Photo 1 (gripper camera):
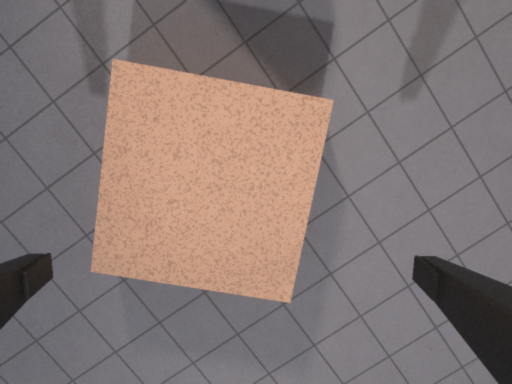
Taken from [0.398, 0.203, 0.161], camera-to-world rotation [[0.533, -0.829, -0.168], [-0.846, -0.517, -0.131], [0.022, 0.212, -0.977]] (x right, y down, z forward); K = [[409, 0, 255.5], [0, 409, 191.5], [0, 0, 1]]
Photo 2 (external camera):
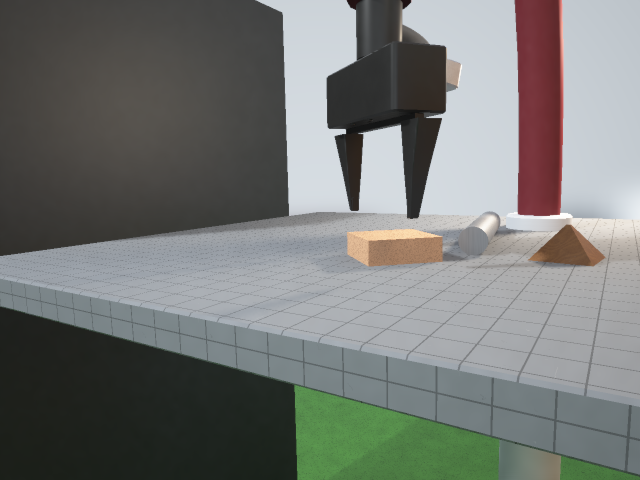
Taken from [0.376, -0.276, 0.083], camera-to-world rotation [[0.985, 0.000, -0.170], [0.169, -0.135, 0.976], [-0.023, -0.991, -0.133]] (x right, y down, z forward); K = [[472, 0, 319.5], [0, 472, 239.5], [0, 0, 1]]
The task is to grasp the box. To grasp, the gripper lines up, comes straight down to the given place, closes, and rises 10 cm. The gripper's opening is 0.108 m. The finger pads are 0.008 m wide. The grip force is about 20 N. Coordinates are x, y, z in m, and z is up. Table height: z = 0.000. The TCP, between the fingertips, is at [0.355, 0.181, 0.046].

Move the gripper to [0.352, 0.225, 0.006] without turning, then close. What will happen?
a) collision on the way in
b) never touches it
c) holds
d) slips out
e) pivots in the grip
a
